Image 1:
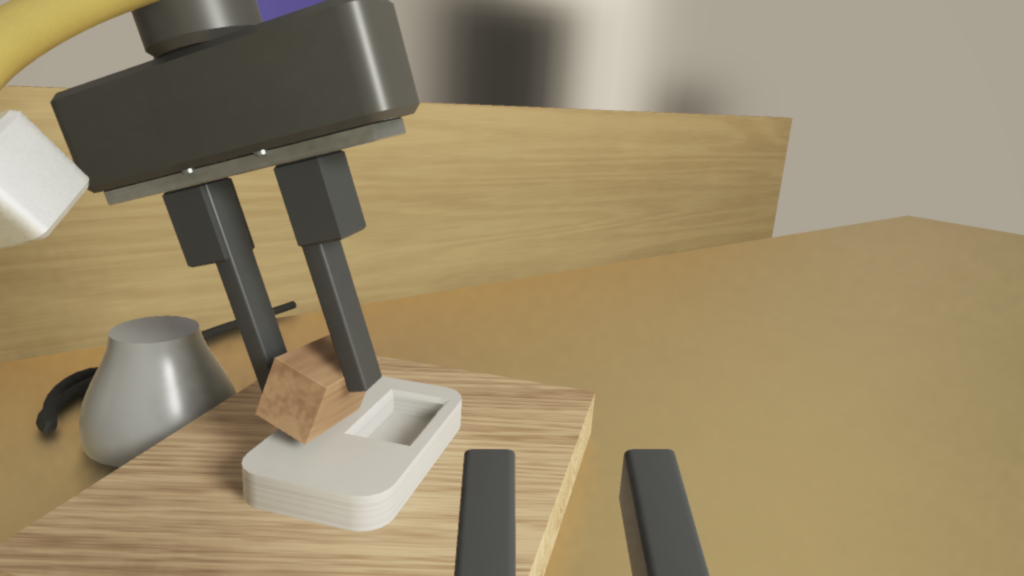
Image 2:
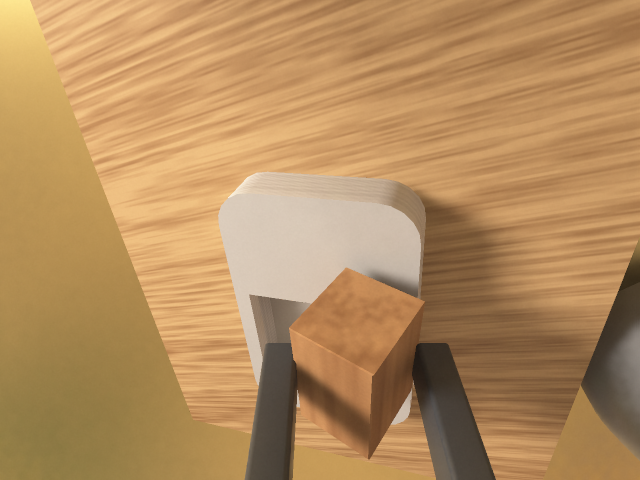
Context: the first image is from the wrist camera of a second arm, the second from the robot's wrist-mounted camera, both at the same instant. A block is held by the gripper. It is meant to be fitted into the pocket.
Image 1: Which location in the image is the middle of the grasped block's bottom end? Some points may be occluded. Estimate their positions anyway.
(310, 411)

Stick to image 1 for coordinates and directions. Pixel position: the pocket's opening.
(400, 415)

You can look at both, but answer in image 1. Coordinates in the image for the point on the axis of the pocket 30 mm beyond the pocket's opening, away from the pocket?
(401, 351)

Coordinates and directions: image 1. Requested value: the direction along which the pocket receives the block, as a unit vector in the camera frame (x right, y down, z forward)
[-0.06, 0.96, 0.28]

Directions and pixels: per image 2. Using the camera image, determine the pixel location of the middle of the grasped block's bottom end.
(381, 331)

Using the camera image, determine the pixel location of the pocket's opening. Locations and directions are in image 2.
(296, 348)

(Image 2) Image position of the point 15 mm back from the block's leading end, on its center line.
(354, 367)

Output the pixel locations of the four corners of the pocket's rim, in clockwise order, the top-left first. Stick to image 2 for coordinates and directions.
(255, 299), (326, 310), (334, 392), (271, 380)

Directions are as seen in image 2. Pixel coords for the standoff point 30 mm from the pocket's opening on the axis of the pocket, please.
(264, 422)

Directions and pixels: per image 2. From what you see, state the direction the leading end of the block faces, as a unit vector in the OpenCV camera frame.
[0.58, -0.54, 0.61]

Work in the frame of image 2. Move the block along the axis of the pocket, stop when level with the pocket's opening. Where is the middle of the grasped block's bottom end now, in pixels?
(384, 318)

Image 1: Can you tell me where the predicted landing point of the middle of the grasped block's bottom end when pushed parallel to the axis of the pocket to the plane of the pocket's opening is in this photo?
(310, 424)

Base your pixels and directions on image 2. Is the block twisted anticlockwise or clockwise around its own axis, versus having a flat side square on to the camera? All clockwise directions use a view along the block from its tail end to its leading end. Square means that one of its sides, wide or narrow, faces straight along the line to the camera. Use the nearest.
anticlockwise

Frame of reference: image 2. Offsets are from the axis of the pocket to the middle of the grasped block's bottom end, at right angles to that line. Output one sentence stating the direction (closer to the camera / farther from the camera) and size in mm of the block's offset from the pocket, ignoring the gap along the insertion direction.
The block is 29 mm closer to the camera.

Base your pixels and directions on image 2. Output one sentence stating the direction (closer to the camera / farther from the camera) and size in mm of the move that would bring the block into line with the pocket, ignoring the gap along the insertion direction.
Move it 29 mm farther from the camera.

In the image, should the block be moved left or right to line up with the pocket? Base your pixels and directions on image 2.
Left

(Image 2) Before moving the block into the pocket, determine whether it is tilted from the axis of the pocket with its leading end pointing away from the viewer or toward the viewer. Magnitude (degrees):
9.1° toward

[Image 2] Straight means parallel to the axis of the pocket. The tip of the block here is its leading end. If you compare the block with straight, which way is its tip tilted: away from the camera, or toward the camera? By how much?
Toward the camera, 9.1 degrees

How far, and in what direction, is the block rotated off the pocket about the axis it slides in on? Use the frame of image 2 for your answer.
3.7 degrees clockwise

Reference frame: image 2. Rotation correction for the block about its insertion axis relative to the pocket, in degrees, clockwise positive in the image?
-3.7

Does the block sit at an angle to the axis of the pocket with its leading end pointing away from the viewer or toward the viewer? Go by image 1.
away

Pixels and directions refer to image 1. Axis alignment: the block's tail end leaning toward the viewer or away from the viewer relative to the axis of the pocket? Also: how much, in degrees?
6.0° toward
